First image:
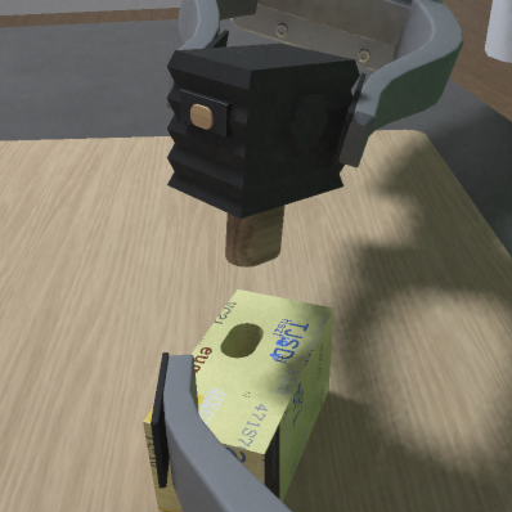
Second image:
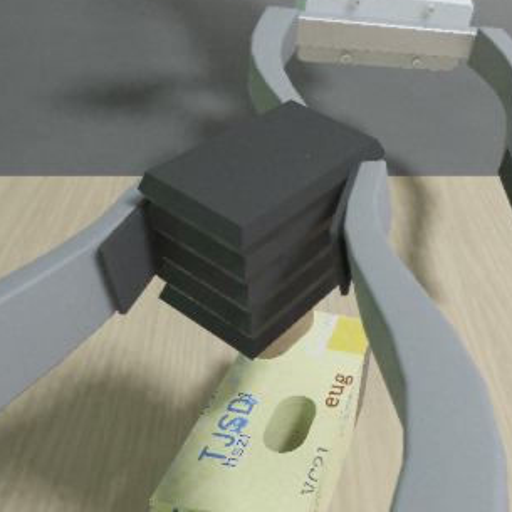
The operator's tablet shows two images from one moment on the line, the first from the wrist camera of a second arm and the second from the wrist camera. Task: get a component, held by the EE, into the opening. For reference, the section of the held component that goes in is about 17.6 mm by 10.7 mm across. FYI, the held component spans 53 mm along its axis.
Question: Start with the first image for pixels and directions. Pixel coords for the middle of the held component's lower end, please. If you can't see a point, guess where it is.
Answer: (252, 255)
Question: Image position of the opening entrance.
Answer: (242, 340)
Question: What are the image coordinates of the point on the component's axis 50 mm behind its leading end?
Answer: (266, 69)
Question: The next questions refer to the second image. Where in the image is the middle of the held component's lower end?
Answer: (281, 332)
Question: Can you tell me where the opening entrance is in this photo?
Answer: (290, 422)
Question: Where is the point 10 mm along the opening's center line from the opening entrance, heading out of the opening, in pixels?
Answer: (292, 395)
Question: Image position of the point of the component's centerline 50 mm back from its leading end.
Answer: (271, 167)
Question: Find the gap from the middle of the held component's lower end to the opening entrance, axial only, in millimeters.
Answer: 31 mm
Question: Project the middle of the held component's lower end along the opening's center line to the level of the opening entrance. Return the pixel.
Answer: (274, 421)
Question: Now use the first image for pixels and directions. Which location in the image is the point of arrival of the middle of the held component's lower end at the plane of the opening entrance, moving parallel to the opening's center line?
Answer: (255, 341)
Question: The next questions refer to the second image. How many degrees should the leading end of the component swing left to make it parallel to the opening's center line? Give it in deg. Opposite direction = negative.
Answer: +5
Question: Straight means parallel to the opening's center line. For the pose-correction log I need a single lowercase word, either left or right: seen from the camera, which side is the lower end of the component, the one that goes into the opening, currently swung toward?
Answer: right
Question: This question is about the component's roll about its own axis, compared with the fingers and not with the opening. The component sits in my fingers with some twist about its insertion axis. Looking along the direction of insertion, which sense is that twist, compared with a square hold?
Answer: Clockwise
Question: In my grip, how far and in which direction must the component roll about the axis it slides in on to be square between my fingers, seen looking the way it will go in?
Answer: 33° counterclockwise
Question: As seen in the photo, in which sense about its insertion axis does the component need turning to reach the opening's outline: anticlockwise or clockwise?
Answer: anticlockwise
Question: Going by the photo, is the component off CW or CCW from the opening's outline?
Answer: It's off 24° CW.
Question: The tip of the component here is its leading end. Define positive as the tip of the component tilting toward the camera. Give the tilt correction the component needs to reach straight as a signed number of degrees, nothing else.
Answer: 6
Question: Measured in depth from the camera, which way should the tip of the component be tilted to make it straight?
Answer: Toward the camera
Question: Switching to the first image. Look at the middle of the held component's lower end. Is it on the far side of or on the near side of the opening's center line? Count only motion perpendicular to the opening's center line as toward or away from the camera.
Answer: near side
